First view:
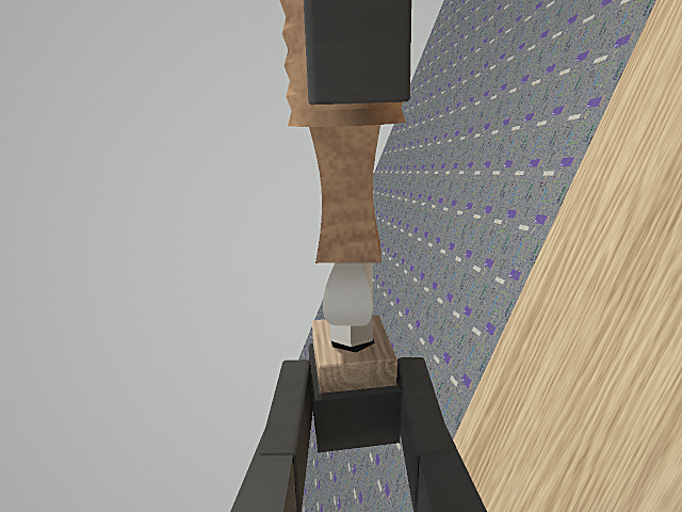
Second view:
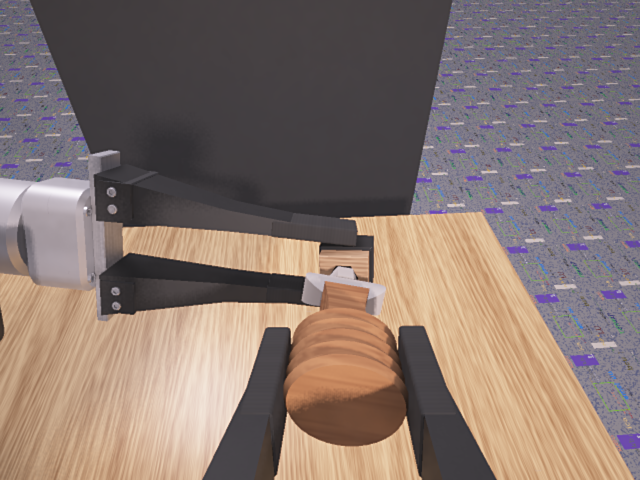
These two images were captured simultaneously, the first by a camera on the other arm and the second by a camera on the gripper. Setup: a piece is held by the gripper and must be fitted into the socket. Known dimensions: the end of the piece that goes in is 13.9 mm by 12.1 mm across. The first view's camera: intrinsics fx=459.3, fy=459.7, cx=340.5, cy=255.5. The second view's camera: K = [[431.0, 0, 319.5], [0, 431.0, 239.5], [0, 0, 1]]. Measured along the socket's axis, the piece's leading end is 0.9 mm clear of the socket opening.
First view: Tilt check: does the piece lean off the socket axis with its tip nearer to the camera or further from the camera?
Nearer

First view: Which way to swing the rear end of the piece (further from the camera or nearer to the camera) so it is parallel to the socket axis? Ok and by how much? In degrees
Nearer, 7°

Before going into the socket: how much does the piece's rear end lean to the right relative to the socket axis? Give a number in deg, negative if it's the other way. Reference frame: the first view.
-1

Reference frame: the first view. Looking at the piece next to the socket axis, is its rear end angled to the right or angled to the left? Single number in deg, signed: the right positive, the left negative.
-1

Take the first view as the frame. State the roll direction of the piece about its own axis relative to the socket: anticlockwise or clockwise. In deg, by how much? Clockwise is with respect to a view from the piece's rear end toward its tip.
Clockwise, 12°

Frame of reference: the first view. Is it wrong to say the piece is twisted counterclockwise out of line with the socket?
Yes

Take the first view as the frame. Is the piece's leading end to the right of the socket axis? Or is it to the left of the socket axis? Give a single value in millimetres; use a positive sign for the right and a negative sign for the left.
0.0

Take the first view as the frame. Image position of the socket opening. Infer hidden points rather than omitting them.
[351, 338]

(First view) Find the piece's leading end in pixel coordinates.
[352, 335]

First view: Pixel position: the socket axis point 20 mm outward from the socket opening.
[351, 276]

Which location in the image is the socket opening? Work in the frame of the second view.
[343, 277]

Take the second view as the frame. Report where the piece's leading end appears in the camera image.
[343, 278]

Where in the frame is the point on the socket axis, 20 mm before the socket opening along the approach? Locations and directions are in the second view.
[338, 296]

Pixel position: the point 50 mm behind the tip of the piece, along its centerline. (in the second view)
[344, 333]

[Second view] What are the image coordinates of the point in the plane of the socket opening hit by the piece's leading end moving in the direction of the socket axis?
[343, 277]

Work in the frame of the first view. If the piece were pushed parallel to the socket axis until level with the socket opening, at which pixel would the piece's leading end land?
[352, 338]

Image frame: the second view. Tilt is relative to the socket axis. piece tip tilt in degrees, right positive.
-6
